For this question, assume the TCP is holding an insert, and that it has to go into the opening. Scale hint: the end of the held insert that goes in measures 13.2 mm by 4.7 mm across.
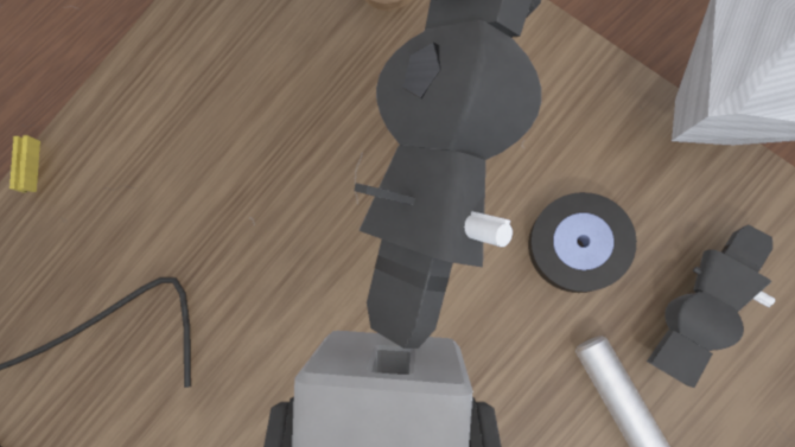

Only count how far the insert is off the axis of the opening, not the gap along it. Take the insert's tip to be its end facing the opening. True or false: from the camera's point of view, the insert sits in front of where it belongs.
False

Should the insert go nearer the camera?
Yes

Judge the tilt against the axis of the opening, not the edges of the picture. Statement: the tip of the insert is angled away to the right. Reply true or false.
false

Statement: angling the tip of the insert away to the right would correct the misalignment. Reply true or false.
true

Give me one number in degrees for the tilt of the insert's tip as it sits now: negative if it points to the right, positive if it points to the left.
+10°
